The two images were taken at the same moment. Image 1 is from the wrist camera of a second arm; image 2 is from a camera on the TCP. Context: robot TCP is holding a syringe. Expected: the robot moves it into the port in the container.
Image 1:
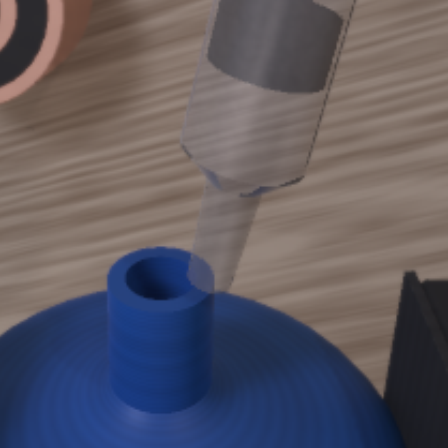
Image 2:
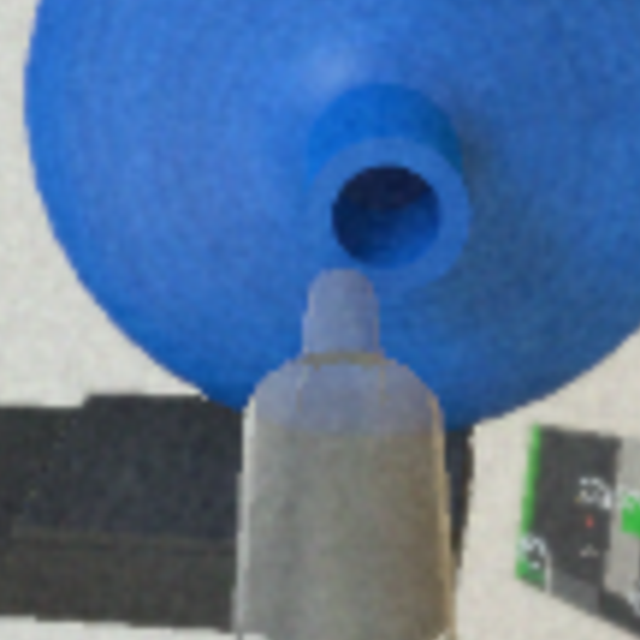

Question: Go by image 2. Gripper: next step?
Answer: Tilt the syringe's tail end 12° toward the viewer, pivoting on its tip. Move the syringe 3.1 mm to the right and 4.6 mm toward the viewer. Then guide it straight in.
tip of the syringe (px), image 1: [209, 279]
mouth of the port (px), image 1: [160, 277]
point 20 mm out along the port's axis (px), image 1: [160, 92]
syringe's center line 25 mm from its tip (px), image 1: [273, 37]
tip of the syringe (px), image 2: [341, 295]
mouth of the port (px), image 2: [386, 217]
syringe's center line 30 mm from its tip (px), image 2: [345, 625]
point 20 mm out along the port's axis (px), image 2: [394, 347]
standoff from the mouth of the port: 1.8 mm
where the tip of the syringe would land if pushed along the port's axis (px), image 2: [341, 284]
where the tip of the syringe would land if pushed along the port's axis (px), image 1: [208, 295]
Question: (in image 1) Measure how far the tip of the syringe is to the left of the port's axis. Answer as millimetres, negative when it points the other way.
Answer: -4.8
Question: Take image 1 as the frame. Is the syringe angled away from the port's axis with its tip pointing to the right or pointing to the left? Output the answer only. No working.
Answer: left
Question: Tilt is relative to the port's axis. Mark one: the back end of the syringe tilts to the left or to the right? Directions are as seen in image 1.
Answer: right
